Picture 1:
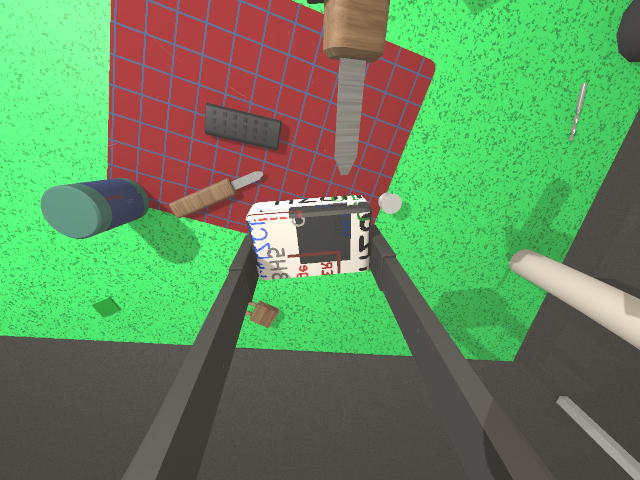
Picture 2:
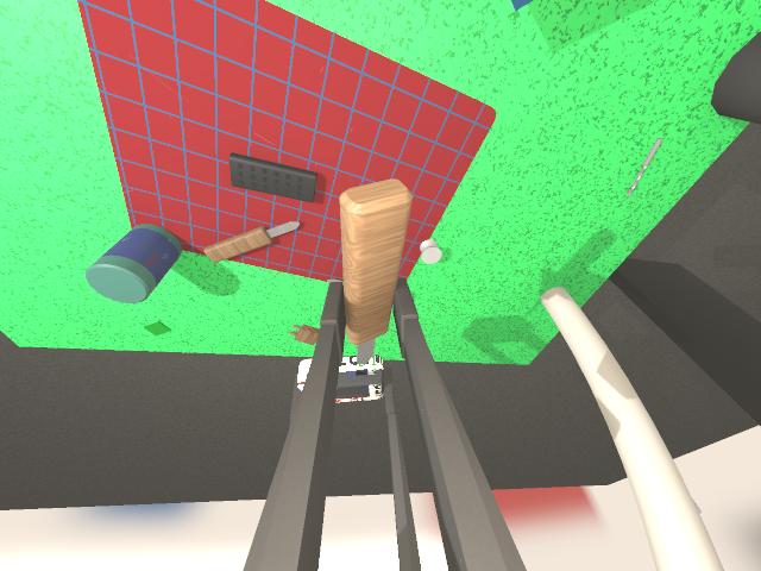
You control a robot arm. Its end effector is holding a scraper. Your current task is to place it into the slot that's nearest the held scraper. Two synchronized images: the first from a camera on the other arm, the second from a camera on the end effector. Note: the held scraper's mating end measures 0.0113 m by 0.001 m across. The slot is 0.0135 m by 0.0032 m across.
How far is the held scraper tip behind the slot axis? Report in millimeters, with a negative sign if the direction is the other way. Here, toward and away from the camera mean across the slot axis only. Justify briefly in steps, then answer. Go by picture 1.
Picture 1: tip at [344, 174], slot at [344, 203]
Picture 2: tip at [364, 363], slot at [365, 371]
Let g be the gap along the axis, d the offset away from picture 1's camera, and s the offset to the right in picture 1
s ≈ 0.0 mm
In picture 1 it looks 13.4 mm out along the axis: 0.93 g + 0.36 d = 13.4
In picture 2 it looks 5.5 mm out along the axis: 0.37 g + 0.9 d - 0.22 s = 5.5
Solving: g = 14.3 mm, d = 0.2 mm
Answer: 0.2

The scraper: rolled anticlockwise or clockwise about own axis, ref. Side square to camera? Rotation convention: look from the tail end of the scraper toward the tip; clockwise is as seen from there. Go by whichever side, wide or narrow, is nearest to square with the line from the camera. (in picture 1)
Anticlockwise

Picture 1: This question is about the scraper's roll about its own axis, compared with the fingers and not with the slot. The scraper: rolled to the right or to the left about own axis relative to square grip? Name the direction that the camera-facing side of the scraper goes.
Right

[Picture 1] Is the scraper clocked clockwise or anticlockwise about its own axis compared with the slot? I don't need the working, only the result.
Anticlockwise

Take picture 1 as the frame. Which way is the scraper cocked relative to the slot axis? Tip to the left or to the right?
Left
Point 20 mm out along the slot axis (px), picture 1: [344, 162]
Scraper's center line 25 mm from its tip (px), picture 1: [349, 114]
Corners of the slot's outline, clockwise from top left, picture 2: [356, 370], [375, 369], [375, 373], [356, 374]
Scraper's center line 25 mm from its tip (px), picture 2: [366, 346]
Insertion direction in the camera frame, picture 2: [0.01, 0.62, 0.78]
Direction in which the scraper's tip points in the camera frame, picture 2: [-0.07, 0.62, 0.78]
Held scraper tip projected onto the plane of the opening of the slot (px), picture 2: [365, 371]
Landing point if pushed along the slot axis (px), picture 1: [344, 203]
